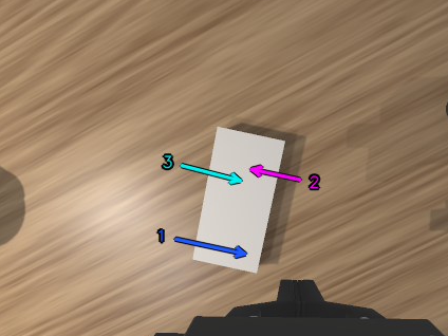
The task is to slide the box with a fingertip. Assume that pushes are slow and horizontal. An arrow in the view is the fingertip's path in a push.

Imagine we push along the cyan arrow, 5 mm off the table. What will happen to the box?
It slides, and turns clockwise by about 25° (seen from above).
